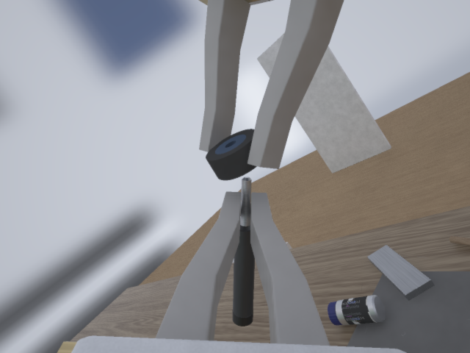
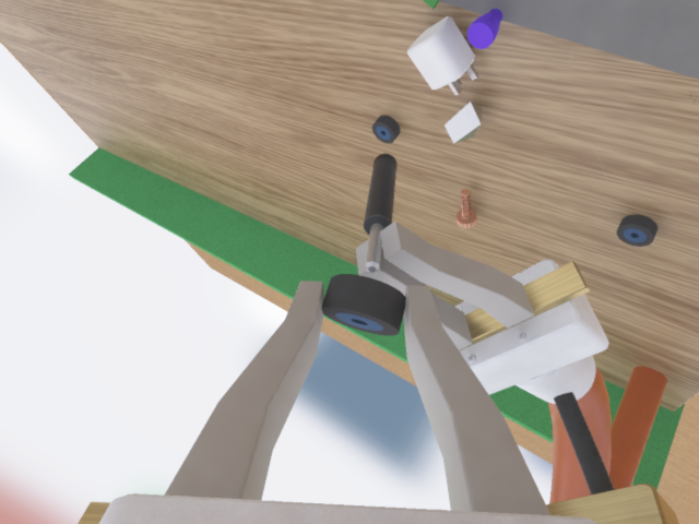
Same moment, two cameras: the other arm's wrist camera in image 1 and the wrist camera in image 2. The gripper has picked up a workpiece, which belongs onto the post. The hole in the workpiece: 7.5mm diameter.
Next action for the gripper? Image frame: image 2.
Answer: Swing the workpiece's tail end 9° right and 31° toward the camera, pivoting on its leading end. Move the workpiece 4.2 mm toward the camera. Then push it straight on.
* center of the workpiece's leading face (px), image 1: (241, 164)
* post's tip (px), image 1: (246, 177)
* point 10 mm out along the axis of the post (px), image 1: (247, 161)
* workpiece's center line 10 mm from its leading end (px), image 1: (234, 150)
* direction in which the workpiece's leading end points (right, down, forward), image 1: [0.46, 0.80, 0.39]
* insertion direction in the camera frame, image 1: [-0.02, 0.98, 0.21]
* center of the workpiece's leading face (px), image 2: (368, 289)
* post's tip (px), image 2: (372, 269)
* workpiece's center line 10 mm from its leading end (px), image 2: (362, 311)
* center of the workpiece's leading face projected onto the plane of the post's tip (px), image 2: (370, 276)
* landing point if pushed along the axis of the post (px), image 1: (241, 178)
